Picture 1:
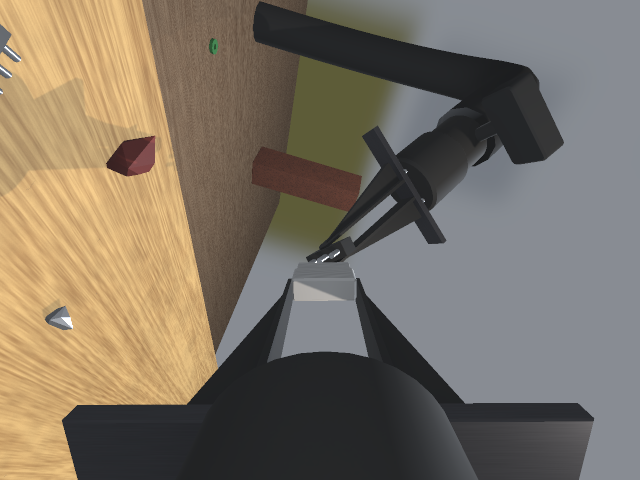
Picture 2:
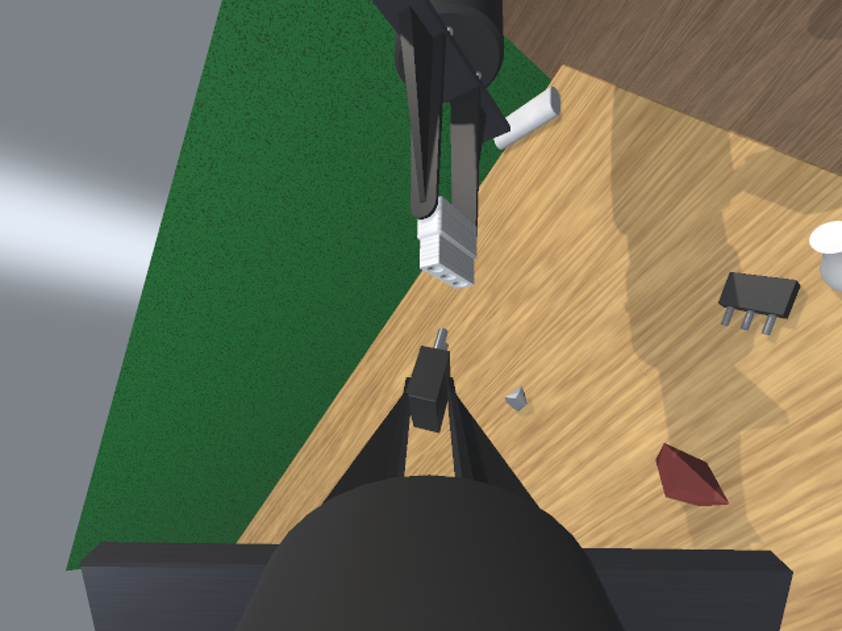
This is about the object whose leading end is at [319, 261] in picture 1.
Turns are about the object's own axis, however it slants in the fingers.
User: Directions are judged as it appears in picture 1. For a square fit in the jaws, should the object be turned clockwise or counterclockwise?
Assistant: counterclockwise
